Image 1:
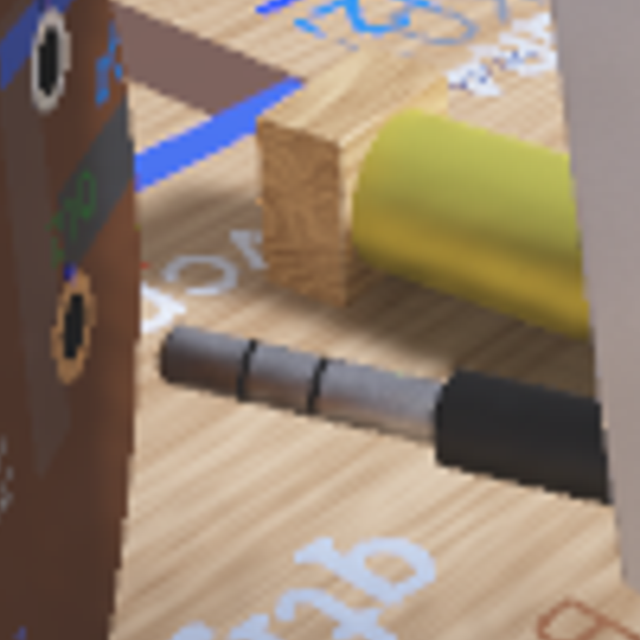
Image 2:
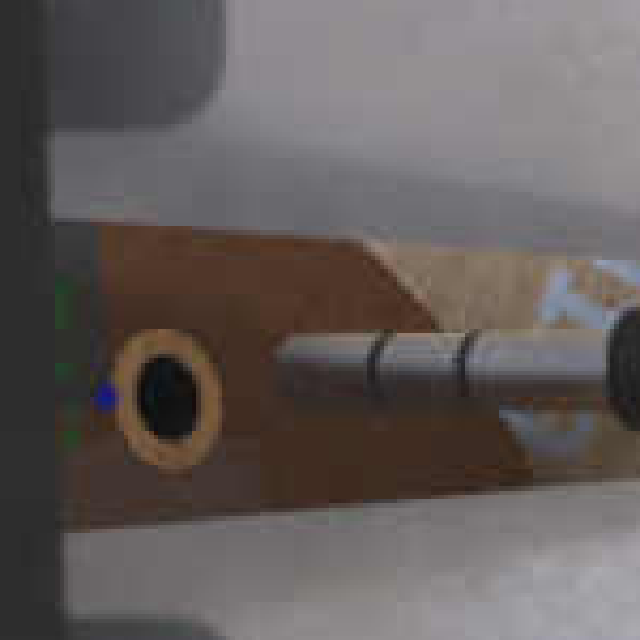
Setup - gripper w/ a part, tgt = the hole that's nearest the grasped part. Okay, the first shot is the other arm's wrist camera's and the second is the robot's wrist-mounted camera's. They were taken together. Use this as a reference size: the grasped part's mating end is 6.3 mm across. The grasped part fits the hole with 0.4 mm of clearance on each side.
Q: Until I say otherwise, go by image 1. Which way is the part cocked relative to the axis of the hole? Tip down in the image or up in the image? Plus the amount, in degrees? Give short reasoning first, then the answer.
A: Tip at [165, 352]
30 mm back along its center line: [449, 416]
If it were straight, that would be at [454, 386]
The difference has a component of 30.4 px down in the image
At about 10.36 px/mm, that's 30.4 / 10.36 = 2.9 mm
Its tail end leans asin(2.9 / 30) = 6° that way, so its tip points up in the image
=> 6° up

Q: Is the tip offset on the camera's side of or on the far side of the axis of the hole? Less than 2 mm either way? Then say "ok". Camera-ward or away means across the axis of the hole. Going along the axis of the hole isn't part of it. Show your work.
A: Image 1: tip at [165, 352], hole at [73, 326]
Image 2: tip at [289, 373], hole at [167, 398]
Let g be the gap along the axis, d the offset away from image 1's camera, and s the offset downward in image 1
s ≈ 1.5 mm
In image 1 it looks 9.7 mm out along the axis: 0.95 g + 0.32 d = 9.7
In image 2 it looks -1.0 mm across the axis (down is positive): -0.77 d + 0.64 s = -1.0
Solving: g = 9.4 mm, d = 2.5 mm
=> far side

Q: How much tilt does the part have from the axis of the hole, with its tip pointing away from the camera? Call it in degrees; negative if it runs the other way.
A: 2

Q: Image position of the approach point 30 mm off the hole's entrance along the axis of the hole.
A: [358, 359]

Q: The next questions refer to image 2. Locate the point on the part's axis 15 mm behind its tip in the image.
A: [460, 372]

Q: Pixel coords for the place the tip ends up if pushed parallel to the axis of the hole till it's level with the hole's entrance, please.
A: [191, 384]

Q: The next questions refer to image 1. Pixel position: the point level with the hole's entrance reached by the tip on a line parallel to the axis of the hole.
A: [79, 342]

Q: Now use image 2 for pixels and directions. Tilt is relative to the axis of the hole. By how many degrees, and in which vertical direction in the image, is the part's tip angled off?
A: 5° up

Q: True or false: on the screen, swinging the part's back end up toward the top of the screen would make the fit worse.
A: False
